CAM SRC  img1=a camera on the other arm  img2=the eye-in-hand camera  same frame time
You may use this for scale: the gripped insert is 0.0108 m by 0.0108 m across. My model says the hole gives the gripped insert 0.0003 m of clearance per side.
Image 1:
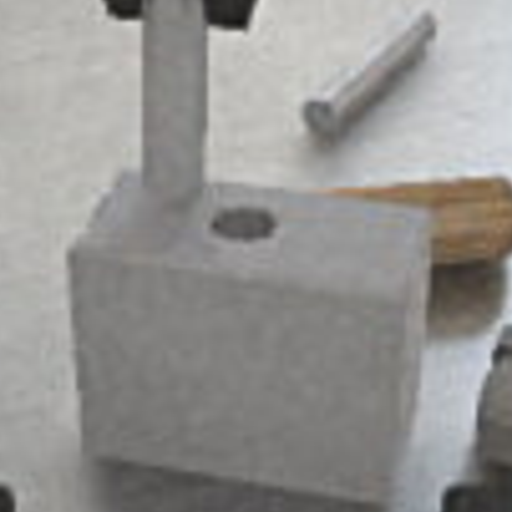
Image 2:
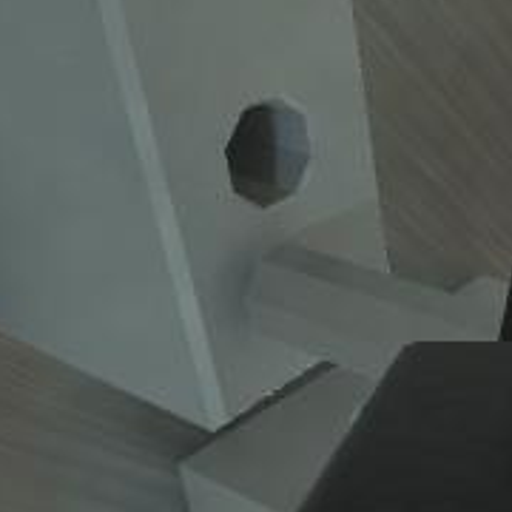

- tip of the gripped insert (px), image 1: (174,191)
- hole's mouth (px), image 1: (244,222)
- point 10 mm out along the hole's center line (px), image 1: (244,175)
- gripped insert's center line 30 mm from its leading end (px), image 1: (175,45)
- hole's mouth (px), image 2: (274,154)
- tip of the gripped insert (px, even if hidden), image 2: (281,292)
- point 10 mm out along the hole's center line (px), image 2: (341,174)
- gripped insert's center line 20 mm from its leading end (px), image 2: (413,338)
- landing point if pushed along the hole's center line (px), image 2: (269,287)
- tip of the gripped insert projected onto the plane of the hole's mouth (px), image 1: (174,200)
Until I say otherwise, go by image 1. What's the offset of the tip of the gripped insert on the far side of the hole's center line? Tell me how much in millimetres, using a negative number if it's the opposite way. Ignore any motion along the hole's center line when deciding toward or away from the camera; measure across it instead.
8.3
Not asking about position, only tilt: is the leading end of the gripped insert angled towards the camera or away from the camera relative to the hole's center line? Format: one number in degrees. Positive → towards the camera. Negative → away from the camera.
0.4
